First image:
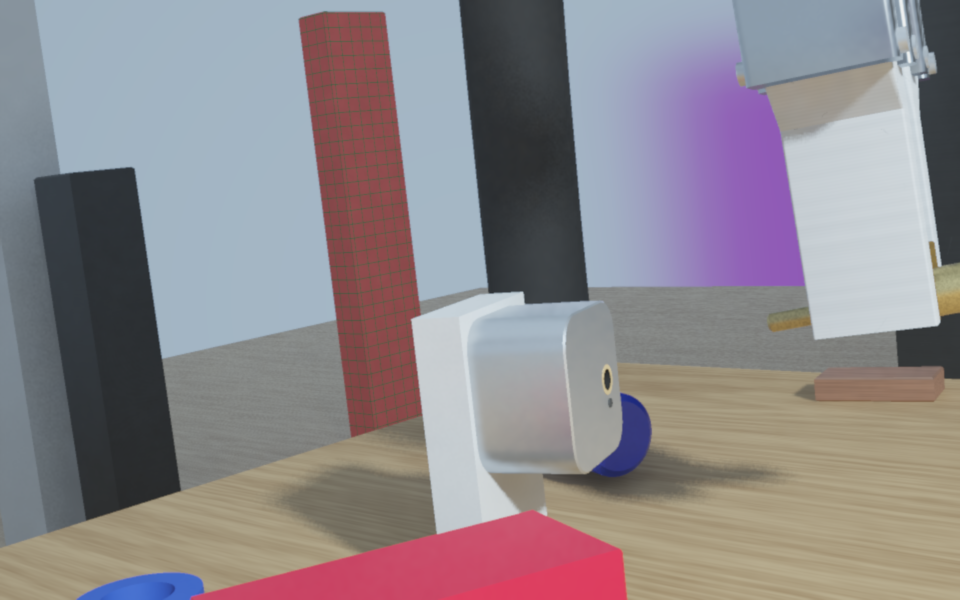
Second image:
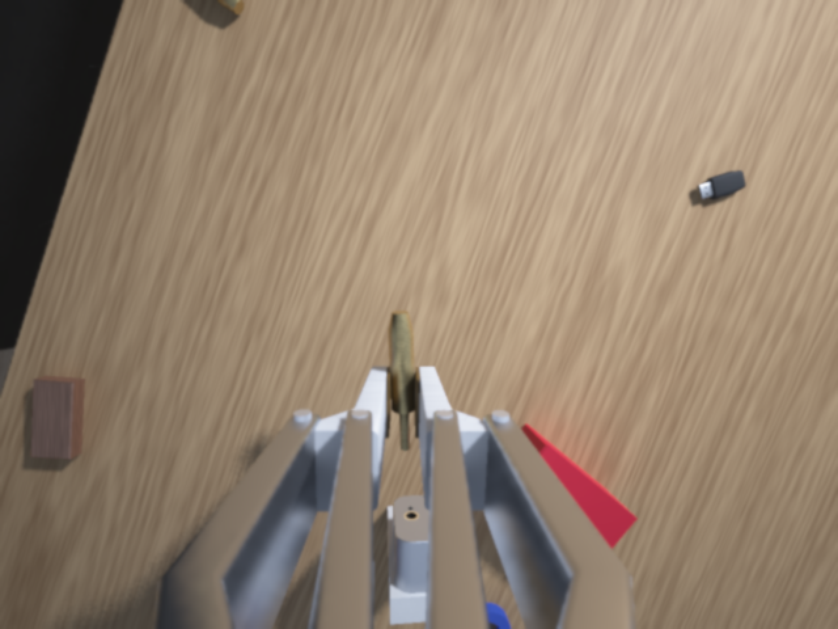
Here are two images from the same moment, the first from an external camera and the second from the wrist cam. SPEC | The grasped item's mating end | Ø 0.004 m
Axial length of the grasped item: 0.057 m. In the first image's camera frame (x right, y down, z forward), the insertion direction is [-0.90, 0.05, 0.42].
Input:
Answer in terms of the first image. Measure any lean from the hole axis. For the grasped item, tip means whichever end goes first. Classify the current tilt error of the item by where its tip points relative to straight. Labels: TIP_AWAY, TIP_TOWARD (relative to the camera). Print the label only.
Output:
TIP_TOWARD
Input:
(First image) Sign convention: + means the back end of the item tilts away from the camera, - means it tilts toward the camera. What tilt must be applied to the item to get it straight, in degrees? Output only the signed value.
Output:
-2
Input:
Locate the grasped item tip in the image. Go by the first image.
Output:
(768, 323)
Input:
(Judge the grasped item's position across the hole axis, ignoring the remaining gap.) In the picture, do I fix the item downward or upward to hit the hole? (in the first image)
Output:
Fix it downward in the picture.
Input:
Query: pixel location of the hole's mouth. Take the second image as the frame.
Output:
(411, 515)
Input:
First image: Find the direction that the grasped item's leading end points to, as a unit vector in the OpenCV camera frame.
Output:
[-0.90, 0.19, 0.39]
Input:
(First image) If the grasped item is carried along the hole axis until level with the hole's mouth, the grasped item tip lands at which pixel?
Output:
(607, 330)
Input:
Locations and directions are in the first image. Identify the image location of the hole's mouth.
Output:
(607, 379)
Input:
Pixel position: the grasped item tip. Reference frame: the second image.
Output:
(405, 449)
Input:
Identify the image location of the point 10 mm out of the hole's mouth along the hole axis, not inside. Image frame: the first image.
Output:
(651, 378)
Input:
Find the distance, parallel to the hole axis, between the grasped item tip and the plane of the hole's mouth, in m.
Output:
0.0351 m
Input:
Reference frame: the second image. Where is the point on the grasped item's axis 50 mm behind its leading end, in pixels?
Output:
(400, 330)
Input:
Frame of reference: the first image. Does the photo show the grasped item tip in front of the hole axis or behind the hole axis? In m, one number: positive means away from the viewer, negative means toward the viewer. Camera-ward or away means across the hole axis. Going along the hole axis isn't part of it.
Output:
0.0017
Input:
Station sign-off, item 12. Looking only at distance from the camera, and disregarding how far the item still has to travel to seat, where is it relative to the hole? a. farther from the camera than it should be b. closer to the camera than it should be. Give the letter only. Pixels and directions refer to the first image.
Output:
a
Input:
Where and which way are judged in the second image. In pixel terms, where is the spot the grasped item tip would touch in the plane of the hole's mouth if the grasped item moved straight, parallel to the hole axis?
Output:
(404, 531)
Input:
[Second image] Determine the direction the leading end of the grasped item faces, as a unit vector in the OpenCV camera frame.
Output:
[0.03, 0.97, 0.23]
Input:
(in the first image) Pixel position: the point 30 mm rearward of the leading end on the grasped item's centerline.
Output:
(919, 295)
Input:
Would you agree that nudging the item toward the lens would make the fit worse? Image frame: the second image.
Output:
Yes
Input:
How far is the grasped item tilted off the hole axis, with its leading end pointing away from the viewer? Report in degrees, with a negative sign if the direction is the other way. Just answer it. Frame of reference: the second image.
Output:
8
